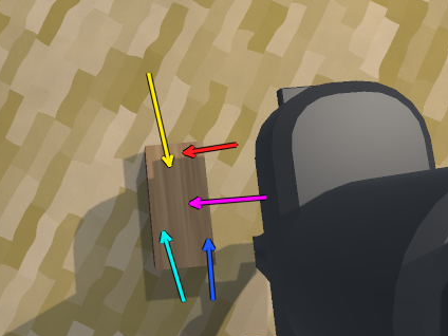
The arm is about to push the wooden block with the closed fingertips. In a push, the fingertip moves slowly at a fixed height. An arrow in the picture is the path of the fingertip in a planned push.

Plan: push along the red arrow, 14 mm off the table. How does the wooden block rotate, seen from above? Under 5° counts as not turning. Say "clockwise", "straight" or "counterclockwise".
counterclockwise

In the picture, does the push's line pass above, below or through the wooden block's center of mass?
Above it

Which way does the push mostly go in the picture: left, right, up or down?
left

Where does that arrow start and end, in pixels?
From [235, 144] to [184, 152]
